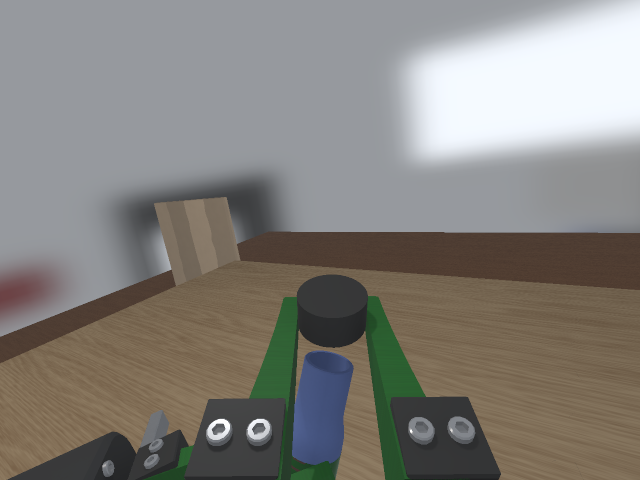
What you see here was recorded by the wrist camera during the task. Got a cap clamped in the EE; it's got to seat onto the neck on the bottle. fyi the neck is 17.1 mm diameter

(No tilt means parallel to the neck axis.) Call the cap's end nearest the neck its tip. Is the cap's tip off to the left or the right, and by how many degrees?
The right, 8.4°

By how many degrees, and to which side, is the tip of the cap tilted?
8.4° to the right

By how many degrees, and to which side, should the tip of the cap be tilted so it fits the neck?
8.4° to the left

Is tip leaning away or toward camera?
away

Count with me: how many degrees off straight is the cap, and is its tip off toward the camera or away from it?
24.4 degrees, away from the camera.

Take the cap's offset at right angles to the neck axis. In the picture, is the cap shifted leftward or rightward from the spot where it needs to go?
It's shifted leftward.

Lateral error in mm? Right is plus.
-1.8 mm
